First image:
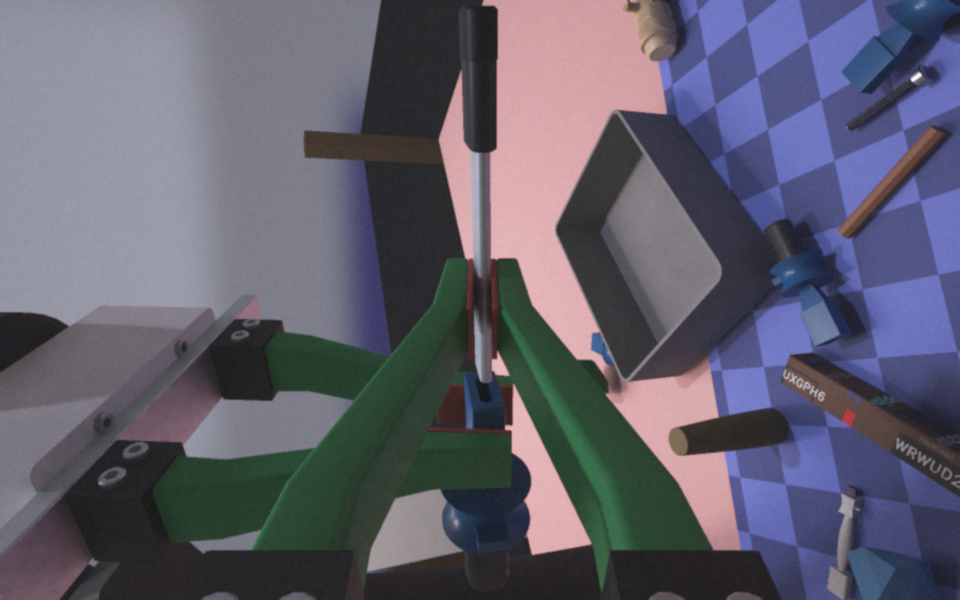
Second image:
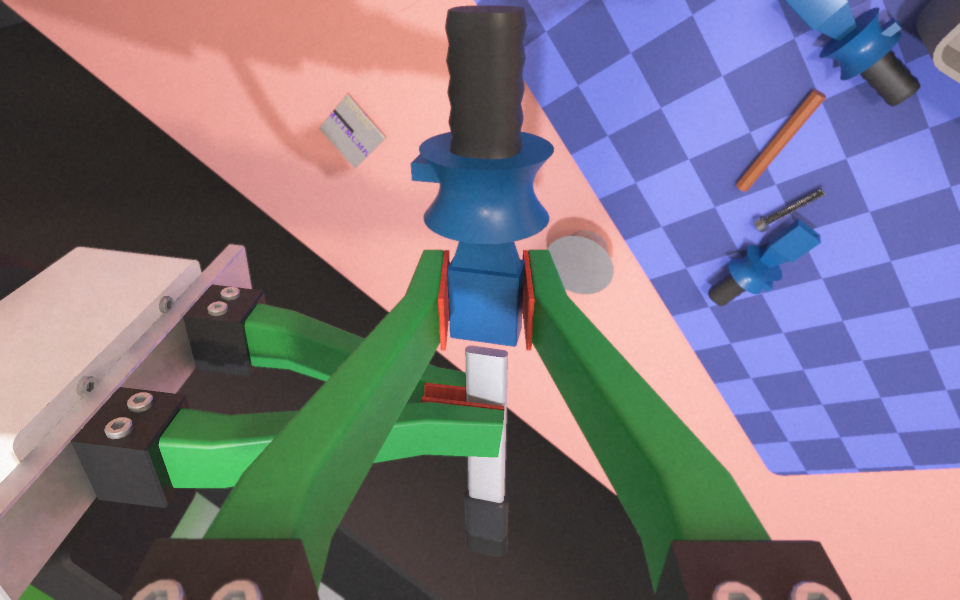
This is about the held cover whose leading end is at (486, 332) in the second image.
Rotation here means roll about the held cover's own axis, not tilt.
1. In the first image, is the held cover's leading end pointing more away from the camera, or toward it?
Toward

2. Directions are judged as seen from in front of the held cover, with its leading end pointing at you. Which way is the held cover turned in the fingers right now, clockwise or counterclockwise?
Counterclockwise
